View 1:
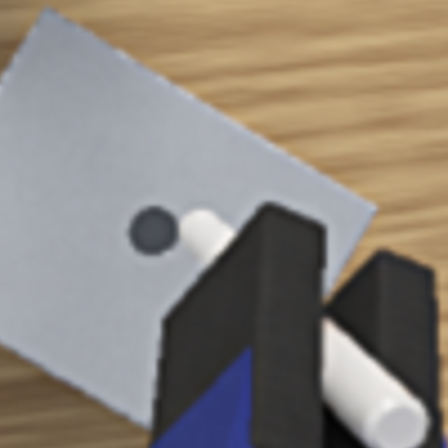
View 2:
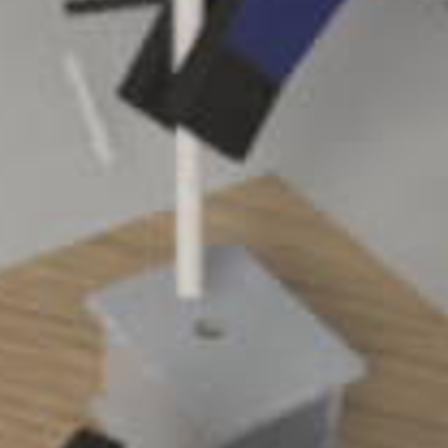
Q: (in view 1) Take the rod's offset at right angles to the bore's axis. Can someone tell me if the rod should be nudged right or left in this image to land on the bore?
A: It should be nudged left.
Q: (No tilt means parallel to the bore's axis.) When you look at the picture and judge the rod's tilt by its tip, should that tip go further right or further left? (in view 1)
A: The tip should go further right.
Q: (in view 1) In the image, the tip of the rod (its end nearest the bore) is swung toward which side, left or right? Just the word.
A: left
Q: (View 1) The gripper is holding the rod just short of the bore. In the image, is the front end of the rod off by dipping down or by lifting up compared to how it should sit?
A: up
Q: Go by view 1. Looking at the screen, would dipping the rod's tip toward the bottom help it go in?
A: Yes
